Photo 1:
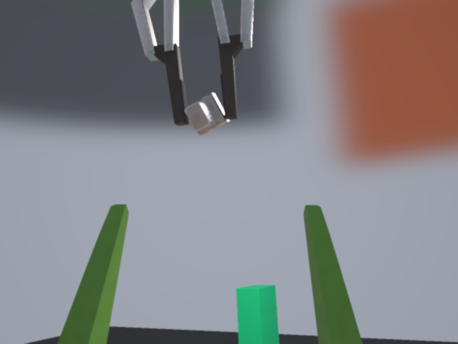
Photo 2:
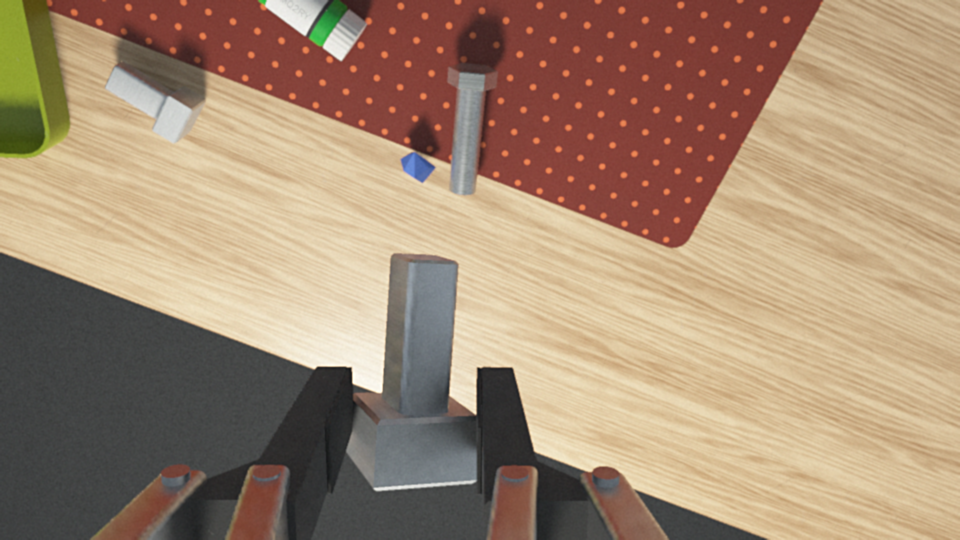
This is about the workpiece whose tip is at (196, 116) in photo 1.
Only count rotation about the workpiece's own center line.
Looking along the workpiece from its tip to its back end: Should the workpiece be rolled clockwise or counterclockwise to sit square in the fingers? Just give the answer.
clockwise
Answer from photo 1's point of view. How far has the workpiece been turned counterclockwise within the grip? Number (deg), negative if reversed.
+22.3
